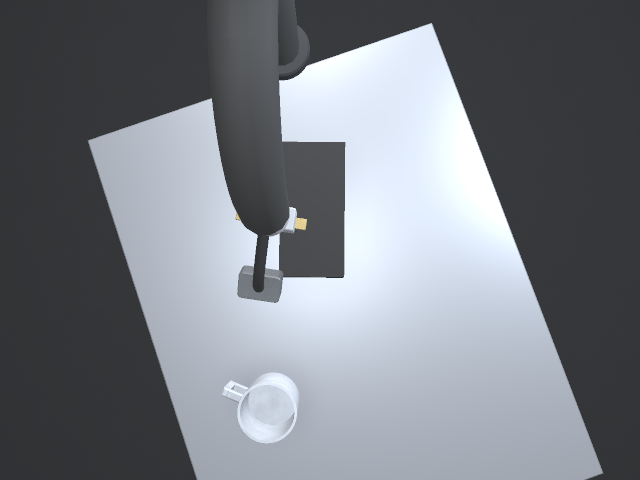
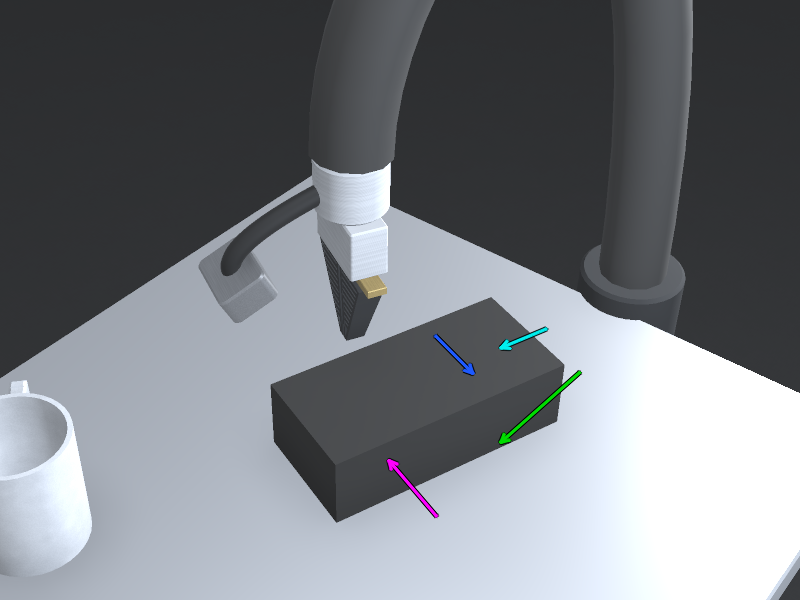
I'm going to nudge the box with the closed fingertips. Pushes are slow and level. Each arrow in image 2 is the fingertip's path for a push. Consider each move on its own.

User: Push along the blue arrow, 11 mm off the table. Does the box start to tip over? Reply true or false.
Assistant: false

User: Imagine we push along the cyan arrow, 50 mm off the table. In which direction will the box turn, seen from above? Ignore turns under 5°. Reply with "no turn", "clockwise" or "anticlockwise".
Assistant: no turn
